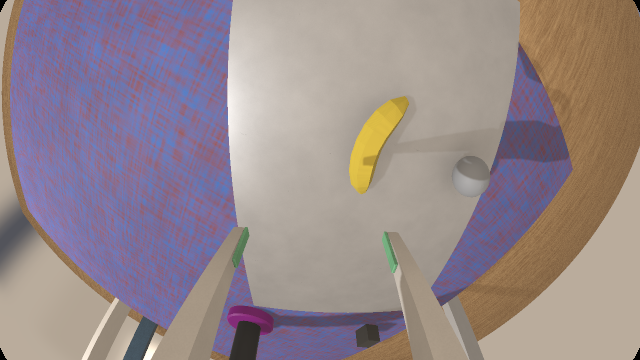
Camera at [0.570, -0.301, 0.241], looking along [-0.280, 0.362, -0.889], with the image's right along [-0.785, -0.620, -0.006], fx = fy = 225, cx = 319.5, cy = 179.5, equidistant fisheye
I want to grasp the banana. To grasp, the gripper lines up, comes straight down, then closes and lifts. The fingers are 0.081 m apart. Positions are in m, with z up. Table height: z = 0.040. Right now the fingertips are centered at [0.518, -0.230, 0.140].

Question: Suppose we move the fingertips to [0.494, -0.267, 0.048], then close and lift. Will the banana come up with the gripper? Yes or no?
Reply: Yes

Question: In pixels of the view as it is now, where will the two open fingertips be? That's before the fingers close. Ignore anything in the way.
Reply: [319, 154] and [403, 158]

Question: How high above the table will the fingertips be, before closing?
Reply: 0.008 m

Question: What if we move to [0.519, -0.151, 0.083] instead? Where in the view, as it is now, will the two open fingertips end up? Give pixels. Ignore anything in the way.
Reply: [228, 238] and [307, 244]

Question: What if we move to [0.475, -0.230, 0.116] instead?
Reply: [307, 238] and [410, 238]

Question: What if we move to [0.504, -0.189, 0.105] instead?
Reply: [252, 240] and [349, 244]

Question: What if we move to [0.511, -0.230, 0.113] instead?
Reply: [268, 211] and [381, 215]

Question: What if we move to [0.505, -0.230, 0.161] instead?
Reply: [260, 266] and [404, 268]

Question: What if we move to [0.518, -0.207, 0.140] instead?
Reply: [234, 250] and [356, 256]
